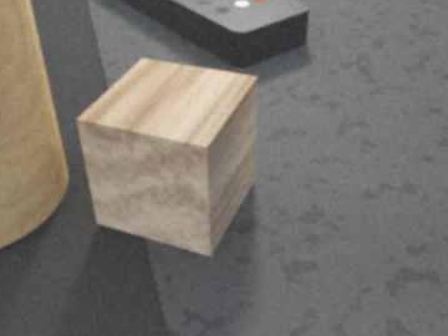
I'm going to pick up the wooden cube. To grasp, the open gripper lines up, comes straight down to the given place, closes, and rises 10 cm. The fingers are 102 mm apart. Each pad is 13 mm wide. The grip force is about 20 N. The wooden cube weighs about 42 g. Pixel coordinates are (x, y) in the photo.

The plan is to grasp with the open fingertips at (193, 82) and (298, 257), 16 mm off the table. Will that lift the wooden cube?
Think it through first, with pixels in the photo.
Way in: clear.
The fingers overlap it by 25 mm from their tips.
They meet a corner or a slope.
That's too steep for friction to hold.
Answer: No
